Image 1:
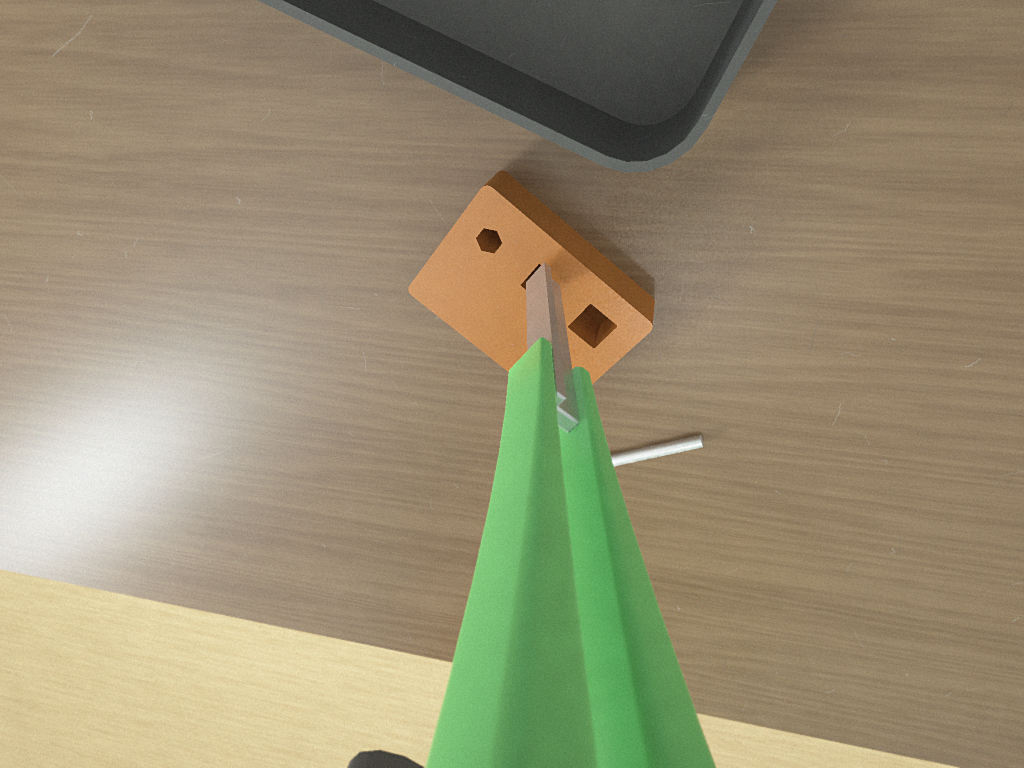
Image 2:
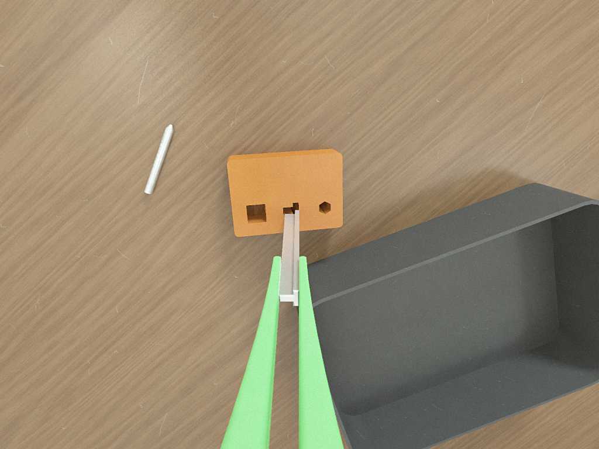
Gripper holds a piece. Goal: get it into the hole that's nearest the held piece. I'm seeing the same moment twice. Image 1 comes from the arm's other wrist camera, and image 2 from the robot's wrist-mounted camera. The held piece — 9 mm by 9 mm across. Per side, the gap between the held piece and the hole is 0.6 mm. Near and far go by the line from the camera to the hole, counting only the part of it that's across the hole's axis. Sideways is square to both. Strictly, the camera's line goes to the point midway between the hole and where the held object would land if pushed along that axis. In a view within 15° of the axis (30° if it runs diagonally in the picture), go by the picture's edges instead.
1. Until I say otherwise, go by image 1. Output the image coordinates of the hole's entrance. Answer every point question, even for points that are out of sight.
x=541, y=284
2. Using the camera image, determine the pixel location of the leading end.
x=545, y=280
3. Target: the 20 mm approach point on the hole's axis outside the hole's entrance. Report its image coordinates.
x=529, y=310
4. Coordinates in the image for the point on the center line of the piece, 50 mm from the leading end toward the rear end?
x=552, y=352
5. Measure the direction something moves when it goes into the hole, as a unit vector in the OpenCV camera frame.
[0.23, -0.52, 0.82]
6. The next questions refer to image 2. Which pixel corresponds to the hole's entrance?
x=291, y=210
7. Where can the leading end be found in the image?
x=292, y=216
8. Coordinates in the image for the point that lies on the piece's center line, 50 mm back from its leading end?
x=290, y=260
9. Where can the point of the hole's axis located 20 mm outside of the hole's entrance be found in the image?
x=295, y=220
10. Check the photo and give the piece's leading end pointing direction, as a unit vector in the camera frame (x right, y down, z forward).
[0.00, -0.48, 0.88]
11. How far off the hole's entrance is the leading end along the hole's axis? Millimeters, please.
2.2 mm
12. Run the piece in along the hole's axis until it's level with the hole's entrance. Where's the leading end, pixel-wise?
x=291, y=215
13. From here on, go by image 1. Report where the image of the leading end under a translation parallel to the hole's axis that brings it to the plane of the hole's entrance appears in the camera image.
x=546, y=277
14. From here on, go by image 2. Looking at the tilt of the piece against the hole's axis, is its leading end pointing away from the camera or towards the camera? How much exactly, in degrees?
towards, 6°
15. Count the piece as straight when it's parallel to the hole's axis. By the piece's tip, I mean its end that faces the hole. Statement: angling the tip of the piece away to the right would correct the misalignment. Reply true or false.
false
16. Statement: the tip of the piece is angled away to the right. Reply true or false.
true
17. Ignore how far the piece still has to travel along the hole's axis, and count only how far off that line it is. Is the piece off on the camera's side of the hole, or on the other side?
the other side
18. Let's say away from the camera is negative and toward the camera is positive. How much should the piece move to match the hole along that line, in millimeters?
+2.9 mm
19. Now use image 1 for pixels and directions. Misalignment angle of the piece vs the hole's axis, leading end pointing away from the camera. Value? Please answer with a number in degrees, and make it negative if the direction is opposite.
7
